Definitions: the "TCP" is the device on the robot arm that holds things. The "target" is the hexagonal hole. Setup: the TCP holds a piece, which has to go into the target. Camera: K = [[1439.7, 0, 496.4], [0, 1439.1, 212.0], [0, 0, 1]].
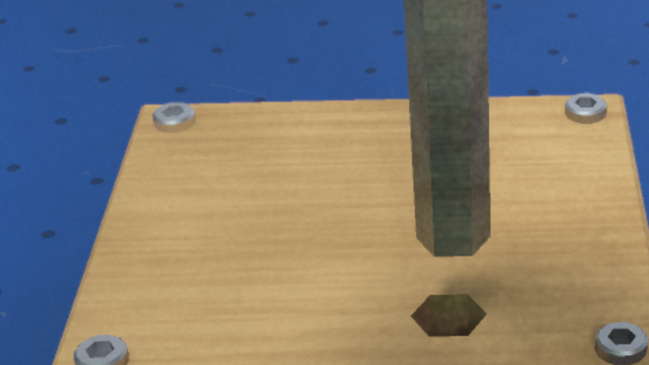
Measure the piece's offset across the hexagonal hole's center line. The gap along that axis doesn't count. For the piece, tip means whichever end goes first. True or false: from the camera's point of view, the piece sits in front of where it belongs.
False

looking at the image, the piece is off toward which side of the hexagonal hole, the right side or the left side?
the right side

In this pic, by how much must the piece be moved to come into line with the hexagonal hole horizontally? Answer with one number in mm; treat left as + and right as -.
+1 mm
